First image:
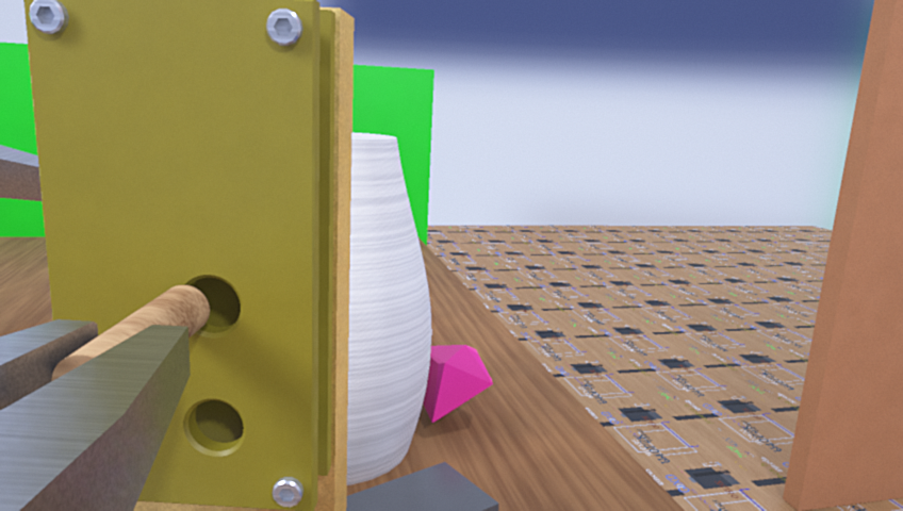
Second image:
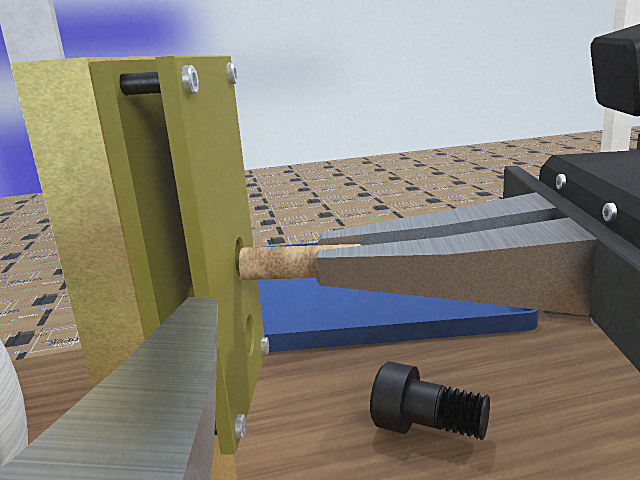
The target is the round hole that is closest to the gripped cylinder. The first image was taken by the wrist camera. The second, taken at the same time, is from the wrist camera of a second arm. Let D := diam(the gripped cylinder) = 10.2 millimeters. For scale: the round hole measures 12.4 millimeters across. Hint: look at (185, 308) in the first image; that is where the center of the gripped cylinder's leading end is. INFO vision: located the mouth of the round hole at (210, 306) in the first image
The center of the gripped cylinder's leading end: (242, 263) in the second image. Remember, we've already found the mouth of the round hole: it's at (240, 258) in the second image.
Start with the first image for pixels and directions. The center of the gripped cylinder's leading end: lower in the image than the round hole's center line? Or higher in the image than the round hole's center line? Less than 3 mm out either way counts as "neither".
neither
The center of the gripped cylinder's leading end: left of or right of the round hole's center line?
left
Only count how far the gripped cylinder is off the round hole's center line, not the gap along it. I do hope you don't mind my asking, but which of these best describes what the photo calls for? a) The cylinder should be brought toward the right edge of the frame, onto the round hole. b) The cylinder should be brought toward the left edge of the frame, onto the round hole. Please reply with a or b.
a
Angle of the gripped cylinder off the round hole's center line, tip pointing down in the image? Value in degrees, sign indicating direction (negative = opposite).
-1
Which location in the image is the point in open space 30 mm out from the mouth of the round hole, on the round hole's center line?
(141, 360)
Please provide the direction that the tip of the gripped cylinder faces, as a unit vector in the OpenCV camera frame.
[0.03, -0.24, 0.97]
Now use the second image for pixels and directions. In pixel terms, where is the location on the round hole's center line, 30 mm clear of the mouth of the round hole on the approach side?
(332, 254)
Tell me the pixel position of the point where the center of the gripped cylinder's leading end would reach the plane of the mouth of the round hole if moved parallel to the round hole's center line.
(237, 264)
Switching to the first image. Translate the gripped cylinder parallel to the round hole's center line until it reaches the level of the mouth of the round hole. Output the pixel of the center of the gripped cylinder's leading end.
(188, 305)
